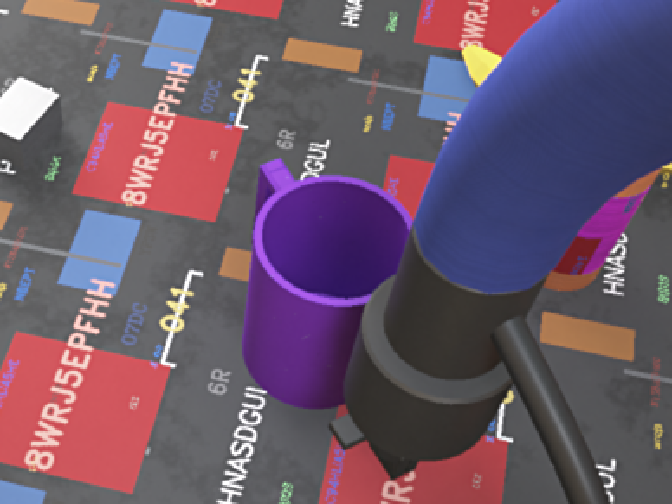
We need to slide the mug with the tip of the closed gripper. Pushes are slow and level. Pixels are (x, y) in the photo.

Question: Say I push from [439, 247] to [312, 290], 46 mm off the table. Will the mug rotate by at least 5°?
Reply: No.
